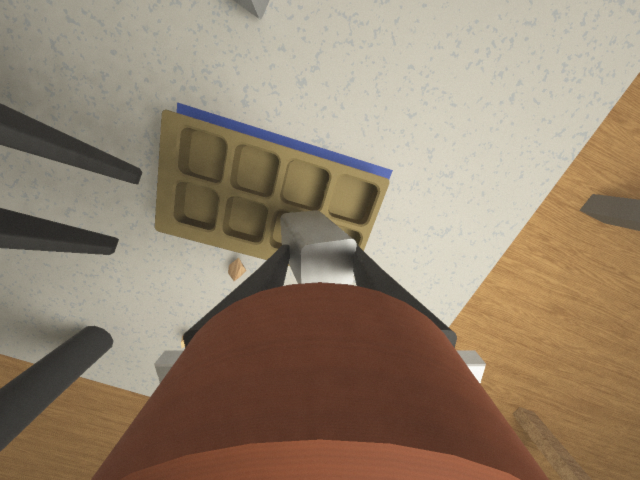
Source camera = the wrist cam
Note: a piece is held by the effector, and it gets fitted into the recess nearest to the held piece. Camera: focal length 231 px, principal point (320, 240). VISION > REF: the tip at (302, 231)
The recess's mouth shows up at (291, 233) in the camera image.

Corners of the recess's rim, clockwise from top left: (276, 208), (317, 220), (306, 257), (267, 246)
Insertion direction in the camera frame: [0.00, -0.32, 0.95]
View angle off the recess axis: 18.7°
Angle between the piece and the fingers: 20.2°
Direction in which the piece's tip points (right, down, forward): [-0.33, -0.39, 0.86]
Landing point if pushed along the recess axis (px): (304, 223)
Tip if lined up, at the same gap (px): (288, 243)
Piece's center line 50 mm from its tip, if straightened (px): (297, 251)
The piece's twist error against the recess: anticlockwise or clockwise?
The twist error is anticlockwise.
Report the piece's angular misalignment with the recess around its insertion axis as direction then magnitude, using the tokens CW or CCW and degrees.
CCW 16.3
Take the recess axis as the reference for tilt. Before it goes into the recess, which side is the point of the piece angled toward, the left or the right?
It's angled toward the left.
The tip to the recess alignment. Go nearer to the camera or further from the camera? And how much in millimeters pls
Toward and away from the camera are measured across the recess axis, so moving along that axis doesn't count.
Further, 15.8 mm
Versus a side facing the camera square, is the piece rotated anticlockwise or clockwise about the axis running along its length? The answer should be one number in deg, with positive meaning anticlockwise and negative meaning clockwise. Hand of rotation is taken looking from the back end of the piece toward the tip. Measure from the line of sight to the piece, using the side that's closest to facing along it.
-32.8
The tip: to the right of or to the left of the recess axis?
Right
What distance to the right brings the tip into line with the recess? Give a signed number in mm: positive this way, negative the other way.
-9.2
